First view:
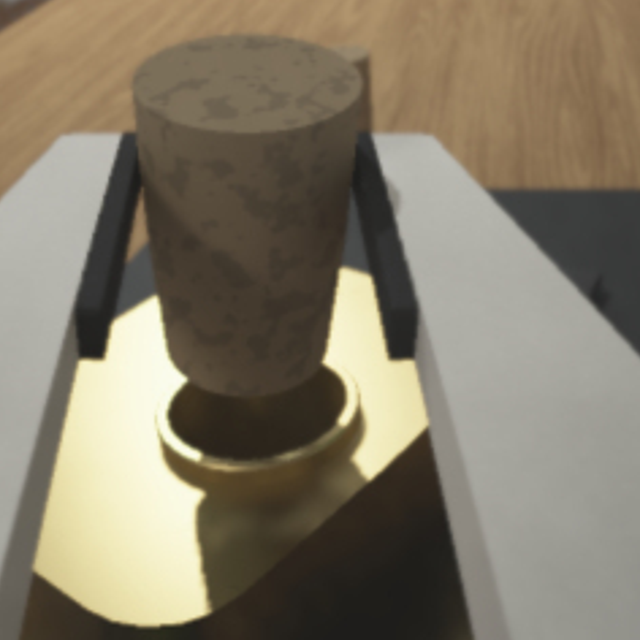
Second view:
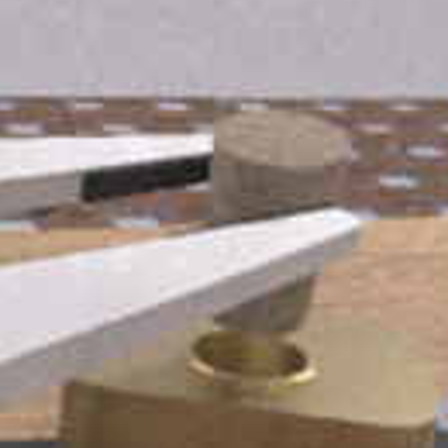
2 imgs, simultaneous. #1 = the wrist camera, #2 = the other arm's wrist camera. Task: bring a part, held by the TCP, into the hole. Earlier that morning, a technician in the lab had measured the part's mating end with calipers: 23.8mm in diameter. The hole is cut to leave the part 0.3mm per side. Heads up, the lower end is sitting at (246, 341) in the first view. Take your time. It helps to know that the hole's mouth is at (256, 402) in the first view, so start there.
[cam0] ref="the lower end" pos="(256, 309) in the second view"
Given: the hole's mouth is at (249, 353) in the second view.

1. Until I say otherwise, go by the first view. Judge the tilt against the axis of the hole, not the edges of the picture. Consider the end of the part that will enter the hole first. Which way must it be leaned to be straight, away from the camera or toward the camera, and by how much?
Toward the camera, 8.1°
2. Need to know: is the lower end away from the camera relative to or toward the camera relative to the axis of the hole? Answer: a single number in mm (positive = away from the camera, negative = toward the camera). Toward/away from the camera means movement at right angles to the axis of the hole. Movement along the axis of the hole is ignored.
0.0
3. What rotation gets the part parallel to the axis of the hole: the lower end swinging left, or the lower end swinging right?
Right
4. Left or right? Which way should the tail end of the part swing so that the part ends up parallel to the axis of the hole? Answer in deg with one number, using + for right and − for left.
-7.0
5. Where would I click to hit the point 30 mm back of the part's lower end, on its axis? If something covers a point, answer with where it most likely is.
(246, 136)
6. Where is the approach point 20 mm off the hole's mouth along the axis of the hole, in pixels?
(235, 273)
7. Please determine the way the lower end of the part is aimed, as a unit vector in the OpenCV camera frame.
[0.00, 0.91, 0.41]
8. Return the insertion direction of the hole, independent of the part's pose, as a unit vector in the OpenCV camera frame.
[0.13, 0.95, 0.29]
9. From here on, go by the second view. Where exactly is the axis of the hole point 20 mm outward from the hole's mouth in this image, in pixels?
(263, 261)
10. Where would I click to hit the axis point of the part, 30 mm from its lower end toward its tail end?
(276, 173)
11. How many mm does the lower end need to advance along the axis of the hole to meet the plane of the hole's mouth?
9.9 mm
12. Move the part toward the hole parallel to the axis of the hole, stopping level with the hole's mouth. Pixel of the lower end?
(249, 353)
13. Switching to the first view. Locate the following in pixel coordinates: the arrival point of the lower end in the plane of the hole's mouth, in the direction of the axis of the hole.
(256, 402)
